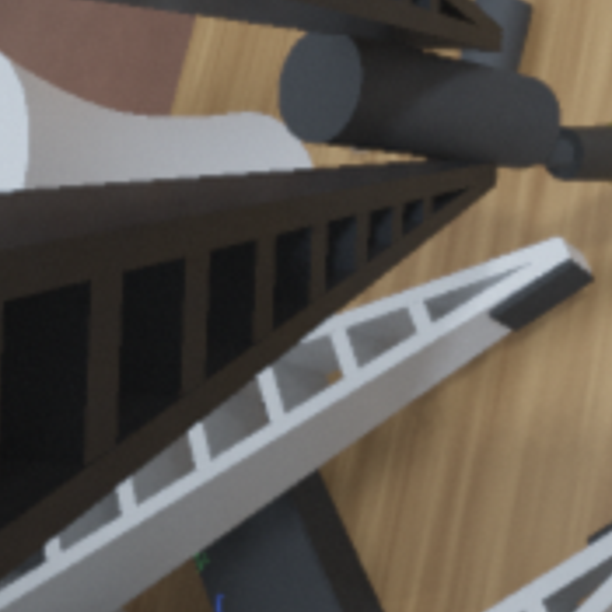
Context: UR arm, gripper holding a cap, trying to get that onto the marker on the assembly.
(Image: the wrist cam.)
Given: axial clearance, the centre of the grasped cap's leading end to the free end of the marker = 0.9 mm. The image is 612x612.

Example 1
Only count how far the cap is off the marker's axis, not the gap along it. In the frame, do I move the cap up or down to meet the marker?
down
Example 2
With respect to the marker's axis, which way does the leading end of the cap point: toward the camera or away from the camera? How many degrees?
away, 4°
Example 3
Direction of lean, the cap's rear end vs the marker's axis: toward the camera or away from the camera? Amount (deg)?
toward, 4°
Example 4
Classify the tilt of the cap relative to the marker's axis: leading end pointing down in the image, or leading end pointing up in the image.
down
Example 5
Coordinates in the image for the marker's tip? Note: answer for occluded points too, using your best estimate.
[524, 154]
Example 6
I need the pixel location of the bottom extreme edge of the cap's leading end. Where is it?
[521, 170]
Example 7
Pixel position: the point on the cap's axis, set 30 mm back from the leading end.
[357, 91]
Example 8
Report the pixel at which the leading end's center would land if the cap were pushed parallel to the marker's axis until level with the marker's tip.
[529, 123]
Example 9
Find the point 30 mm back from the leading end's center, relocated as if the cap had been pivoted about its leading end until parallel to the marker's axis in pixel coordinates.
[343, 120]
